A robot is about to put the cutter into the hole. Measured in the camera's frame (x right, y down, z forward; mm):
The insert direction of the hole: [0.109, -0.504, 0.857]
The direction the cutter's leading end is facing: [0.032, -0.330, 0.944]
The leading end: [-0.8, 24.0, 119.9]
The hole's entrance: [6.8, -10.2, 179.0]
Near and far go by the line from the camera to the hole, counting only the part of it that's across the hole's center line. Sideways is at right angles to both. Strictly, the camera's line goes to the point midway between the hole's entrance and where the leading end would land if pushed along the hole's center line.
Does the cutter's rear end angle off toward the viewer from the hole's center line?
Yes

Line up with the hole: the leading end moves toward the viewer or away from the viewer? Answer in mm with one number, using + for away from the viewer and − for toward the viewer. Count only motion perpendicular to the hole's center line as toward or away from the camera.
0.4

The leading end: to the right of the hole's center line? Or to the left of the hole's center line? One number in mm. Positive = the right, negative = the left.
-0.1

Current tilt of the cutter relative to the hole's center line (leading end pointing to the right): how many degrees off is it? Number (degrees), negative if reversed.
-3
